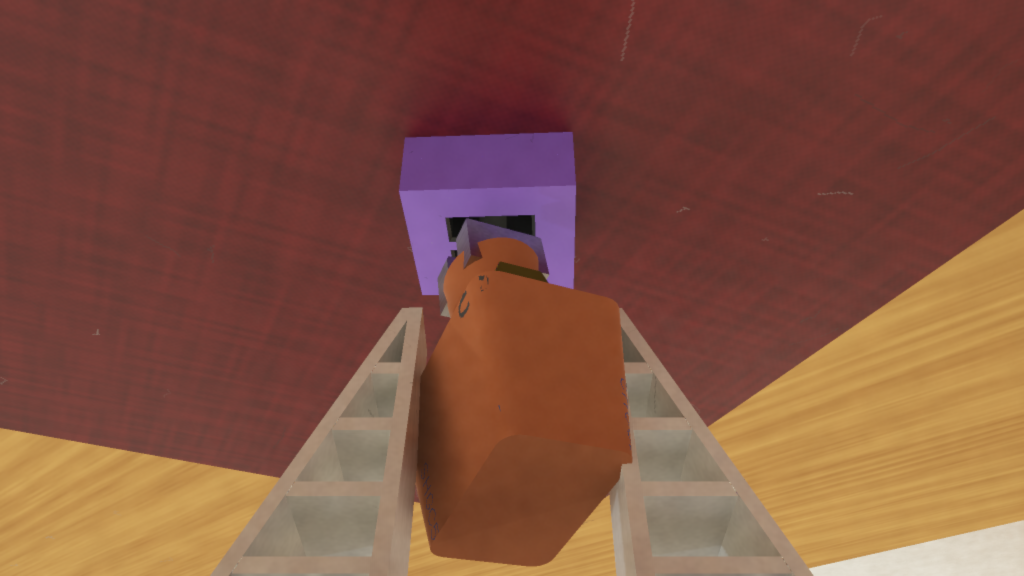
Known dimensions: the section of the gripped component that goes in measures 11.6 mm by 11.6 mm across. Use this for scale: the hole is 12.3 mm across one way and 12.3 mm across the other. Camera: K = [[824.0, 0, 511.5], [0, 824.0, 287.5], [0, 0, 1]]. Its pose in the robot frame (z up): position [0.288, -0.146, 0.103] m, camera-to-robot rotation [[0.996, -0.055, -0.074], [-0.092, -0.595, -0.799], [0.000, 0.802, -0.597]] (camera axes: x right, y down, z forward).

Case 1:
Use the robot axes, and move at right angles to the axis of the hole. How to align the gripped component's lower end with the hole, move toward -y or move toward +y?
-y
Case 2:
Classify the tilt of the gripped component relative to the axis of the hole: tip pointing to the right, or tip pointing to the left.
Left
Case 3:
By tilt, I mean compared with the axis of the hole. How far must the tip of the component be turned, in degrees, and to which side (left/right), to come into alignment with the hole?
6.6 degrees, right
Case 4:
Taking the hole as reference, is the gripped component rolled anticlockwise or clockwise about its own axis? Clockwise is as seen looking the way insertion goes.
Clockwise
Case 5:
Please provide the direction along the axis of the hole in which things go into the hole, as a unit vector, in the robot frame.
[0.00, 0.00, -1.00]
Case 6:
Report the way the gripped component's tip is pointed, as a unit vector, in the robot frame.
[-0.14, -0.17, -0.98]
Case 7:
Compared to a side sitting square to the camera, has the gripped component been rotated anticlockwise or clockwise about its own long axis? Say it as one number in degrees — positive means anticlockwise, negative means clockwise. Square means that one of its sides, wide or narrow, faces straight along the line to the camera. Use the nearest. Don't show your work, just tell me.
-29.1
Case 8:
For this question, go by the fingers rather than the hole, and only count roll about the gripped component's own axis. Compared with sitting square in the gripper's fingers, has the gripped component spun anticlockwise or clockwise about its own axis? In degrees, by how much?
23.5° clockwise
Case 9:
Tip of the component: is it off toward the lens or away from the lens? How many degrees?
Away from the lens, 10.7°
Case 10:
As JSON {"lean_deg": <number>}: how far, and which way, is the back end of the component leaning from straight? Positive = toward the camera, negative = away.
{"lean_deg": 10.7}
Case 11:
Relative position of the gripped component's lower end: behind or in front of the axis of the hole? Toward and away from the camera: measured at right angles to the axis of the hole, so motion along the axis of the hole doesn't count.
In front
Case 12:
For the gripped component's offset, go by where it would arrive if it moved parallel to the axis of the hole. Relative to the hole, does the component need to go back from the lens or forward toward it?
Back from the lens, 4.5 mm.
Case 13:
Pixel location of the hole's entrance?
[492, 244]
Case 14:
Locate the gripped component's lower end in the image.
[488, 256]
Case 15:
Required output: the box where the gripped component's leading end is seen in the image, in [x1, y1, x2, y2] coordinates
[442, 218, 534, 290]
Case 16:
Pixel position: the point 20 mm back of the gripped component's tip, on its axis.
[504, 357]
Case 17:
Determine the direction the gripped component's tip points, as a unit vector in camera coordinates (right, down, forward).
[-0.12, -0.68, 0.73]
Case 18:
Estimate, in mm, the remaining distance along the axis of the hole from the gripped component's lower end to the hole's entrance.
5.8 mm
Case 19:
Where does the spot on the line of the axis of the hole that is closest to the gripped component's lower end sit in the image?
[492, 274]
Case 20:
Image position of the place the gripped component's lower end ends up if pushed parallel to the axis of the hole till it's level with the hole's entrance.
[488, 225]
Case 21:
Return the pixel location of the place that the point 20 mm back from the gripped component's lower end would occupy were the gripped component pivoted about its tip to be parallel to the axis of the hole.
[485, 374]
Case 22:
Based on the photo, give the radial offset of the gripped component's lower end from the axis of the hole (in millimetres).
4.5
